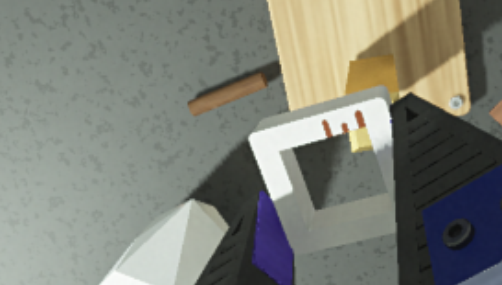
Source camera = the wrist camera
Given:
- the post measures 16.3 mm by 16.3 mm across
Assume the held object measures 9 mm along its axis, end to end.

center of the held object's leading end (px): [341, 162]
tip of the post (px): [375, 124]
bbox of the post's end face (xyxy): [351, 101, 399, 147]
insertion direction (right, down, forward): [0.06, -0.35, 0.94]
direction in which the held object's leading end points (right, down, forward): [0.12, -0.37, 0.92]
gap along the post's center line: 57 mm
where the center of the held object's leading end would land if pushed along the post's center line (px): [350, 94]

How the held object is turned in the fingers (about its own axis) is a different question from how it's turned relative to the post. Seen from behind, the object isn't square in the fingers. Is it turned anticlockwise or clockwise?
clockwise

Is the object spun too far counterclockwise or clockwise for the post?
Counterclockwise

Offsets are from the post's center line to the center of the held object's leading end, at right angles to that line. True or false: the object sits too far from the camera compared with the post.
False

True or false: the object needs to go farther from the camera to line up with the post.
True
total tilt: 4 degrees
